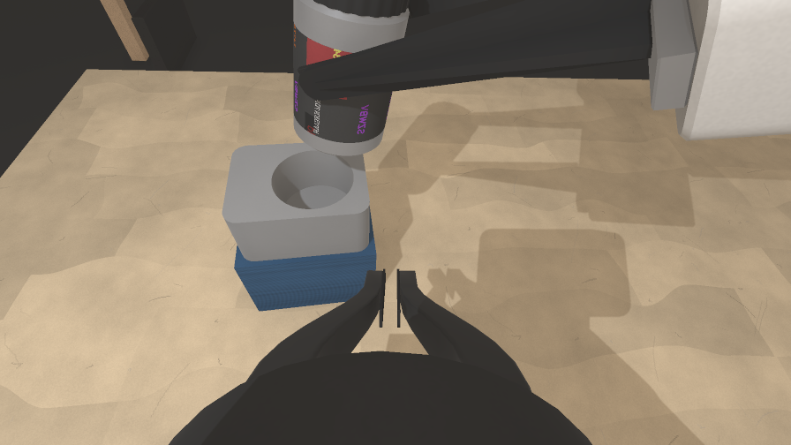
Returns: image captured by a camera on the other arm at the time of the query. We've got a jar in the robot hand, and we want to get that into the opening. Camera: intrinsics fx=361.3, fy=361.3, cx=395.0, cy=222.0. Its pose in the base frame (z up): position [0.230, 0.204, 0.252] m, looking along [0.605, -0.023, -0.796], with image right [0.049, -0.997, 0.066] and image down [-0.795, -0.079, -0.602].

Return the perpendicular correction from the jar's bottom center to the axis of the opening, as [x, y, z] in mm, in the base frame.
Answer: [-4.9, 15.9, 0.0]
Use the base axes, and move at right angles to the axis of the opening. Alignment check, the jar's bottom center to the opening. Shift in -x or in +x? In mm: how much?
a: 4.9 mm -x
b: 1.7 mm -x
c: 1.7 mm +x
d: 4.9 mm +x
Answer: a
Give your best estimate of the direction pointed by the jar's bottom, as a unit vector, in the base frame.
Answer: [-0.09, 0.14, -0.99]
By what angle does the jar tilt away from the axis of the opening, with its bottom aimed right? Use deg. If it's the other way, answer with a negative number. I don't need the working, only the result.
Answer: -9
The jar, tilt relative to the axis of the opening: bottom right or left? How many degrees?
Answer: Left, 9 degrees
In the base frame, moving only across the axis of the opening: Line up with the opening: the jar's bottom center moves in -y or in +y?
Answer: +y
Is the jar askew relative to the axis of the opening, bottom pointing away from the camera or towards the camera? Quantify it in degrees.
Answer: Towards, 3 degrees
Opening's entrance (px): [313, 177]
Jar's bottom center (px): [339, 130]
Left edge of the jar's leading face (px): [297, 128]
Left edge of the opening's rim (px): [271, 181]
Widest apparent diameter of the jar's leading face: 81 px
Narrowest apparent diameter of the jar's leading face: 47 px
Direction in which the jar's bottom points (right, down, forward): [-0.21, 0.65, 0.73]
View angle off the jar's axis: 55 degrees
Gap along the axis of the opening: 31.3 mm
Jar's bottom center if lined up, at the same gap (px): [305, 134]
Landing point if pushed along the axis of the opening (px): [342, 174]
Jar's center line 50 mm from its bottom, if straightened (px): [331, 30]
